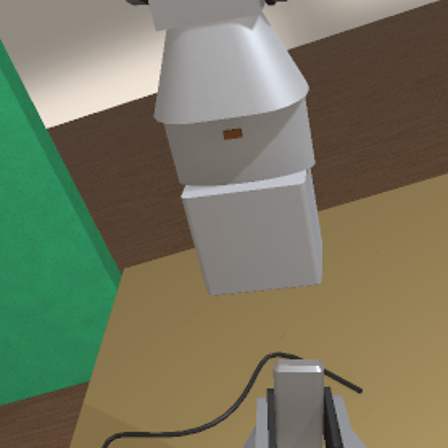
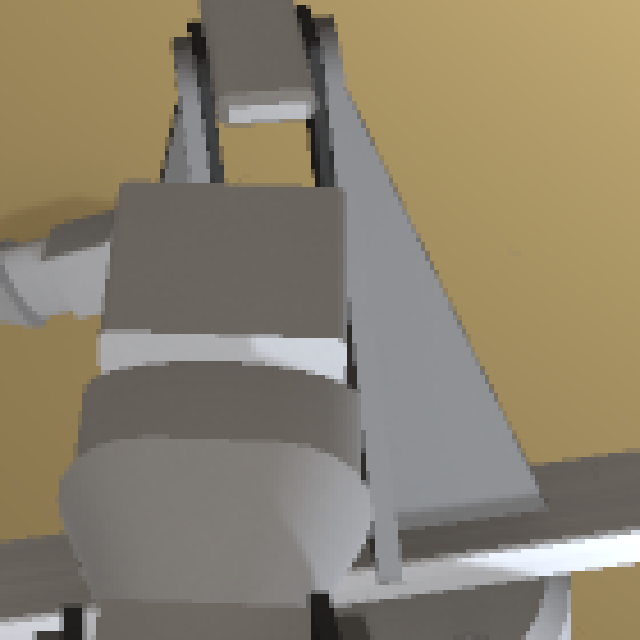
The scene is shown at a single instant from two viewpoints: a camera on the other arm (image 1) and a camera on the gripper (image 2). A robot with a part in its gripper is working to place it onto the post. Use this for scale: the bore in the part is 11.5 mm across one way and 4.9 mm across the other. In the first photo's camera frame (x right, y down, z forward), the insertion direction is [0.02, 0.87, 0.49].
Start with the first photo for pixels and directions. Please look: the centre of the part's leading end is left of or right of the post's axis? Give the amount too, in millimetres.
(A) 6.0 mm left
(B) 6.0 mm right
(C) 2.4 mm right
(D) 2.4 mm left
A
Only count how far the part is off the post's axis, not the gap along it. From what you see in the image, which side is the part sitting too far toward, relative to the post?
The left
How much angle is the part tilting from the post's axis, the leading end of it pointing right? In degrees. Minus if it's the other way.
8
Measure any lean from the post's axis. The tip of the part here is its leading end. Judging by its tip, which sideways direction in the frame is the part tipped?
Right
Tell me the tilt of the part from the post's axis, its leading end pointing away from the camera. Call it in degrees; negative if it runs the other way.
3
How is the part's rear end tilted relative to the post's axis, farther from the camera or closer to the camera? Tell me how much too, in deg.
3° closer
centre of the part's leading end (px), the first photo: [266, 269]
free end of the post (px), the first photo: [298, 362]
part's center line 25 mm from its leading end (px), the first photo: [242, 152]
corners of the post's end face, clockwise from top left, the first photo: [278, 359], [319, 359], [319, 365], [277, 365]
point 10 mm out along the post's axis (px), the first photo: [298, 323]
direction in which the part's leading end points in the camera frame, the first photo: [0.17, 0.83, 0.53]
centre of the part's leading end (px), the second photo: [232, 242]
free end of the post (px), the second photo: [267, 112]
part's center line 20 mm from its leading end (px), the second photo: [222, 387]
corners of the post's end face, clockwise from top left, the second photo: [227, 107], [308, 101], [308, 117], [227, 124]
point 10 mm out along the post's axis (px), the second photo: [278, 166]
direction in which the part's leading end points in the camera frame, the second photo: [0.07, -0.68, 0.73]
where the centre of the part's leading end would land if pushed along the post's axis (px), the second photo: [211, 114]
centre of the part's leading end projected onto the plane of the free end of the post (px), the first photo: [270, 361]
